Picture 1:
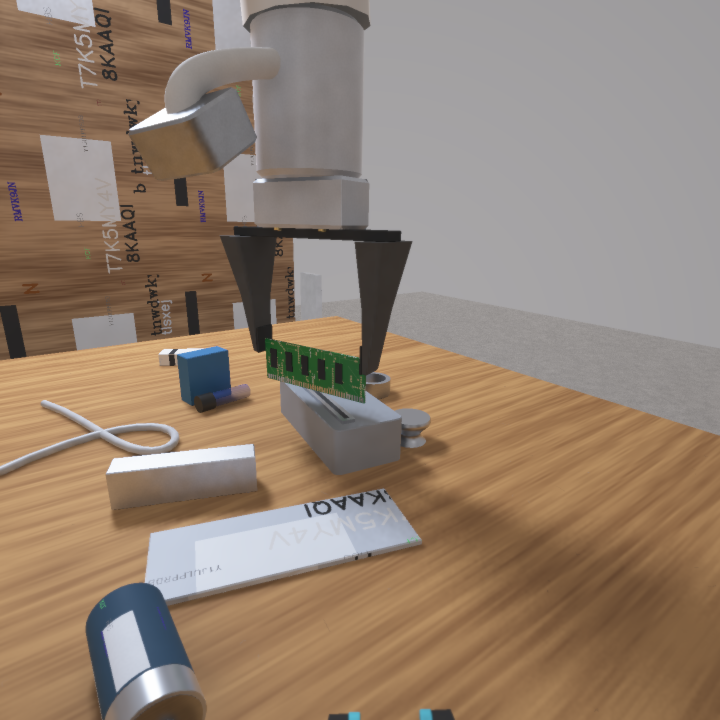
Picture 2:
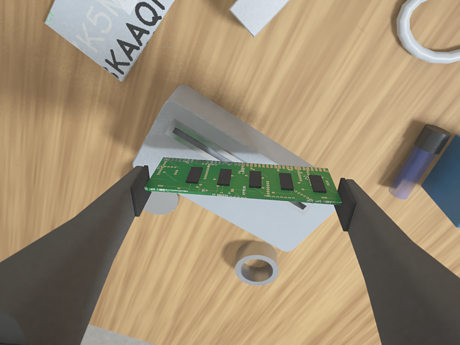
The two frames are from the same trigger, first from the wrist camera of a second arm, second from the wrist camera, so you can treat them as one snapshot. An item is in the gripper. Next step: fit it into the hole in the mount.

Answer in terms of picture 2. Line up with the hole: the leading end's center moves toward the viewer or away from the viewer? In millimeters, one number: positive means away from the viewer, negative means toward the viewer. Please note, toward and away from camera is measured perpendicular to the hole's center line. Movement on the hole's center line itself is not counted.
+8
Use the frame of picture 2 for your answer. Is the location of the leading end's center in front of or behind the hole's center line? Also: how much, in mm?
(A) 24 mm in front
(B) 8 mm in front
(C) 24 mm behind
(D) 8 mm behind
B
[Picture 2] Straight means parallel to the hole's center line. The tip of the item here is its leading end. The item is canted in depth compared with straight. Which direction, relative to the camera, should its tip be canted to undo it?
Toward the camera
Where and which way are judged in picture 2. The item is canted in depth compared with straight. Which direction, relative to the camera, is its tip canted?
Away from the camera
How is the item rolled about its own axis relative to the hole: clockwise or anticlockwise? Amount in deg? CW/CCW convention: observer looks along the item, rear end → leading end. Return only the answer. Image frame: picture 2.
Anticlockwise, 31 degrees
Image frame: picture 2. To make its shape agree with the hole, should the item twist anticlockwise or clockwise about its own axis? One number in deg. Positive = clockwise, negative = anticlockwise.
+31
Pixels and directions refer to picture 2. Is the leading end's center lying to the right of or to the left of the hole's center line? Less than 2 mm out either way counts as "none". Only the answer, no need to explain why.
none
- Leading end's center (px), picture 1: [313, 389]
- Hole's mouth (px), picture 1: [321, 395]
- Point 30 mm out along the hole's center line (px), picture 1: [320, 354]
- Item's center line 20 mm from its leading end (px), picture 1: [312, 362]
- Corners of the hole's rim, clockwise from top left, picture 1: [298, 377], [302, 376], [349, 417], [344, 418]
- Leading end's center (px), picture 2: [244, 163]
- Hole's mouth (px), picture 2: [243, 171]
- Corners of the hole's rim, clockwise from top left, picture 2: [175, 127], [306, 205], [302, 209], [172, 132]
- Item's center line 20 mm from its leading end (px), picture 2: [242, 184]
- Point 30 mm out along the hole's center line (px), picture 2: [240, 204]
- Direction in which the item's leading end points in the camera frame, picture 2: [0.08, -0.48, 0.87]
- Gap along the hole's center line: 7 mm
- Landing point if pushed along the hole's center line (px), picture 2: [244, 157]
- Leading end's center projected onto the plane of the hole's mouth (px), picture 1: [313, 398]
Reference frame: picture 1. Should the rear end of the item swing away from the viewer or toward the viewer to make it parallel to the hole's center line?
Away
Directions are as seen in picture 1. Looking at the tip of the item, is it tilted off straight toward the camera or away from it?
Away
